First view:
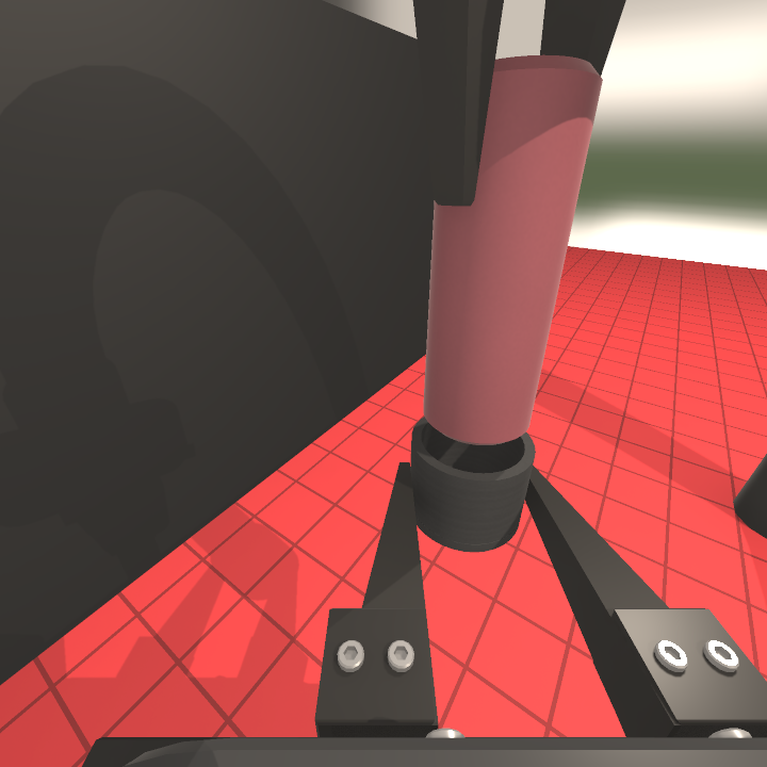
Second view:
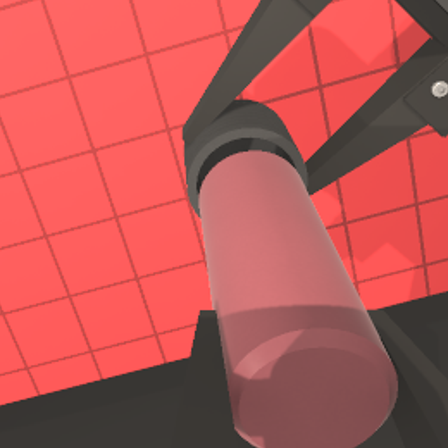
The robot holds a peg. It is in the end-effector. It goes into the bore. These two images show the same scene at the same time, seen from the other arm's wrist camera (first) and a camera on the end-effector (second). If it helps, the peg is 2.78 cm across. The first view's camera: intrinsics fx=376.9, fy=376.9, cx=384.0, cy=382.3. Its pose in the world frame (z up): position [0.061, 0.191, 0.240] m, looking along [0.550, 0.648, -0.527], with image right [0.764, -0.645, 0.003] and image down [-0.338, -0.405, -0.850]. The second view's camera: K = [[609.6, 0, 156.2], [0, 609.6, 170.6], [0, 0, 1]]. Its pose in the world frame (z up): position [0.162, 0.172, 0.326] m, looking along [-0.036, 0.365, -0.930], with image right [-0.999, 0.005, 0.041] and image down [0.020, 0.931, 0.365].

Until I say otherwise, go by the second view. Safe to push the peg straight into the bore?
Yes. It's lined up and straight, so guide it straight in.
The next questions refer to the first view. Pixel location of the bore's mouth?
[471, 439]
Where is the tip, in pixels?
[474, 418]
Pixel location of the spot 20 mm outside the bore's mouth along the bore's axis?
[480, 374]
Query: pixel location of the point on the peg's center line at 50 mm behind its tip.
[500, 216]
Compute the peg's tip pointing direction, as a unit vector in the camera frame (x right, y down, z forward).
[0.00, 0.89, 0.46]
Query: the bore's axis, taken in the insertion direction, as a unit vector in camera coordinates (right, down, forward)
[0.00, 0.88, 0.47]
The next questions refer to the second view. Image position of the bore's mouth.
[247, 184]
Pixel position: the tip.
[250, 195]
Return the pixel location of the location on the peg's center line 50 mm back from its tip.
[285, 313]
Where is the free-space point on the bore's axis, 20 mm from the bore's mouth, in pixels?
[257, 219]
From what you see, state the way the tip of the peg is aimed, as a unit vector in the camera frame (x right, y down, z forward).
[0.00, -0.42, 0.91]
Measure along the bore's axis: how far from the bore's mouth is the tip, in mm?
7 mm
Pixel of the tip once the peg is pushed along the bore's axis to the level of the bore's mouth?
[246, 184]
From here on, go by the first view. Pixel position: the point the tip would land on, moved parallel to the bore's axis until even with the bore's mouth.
[471, 438]
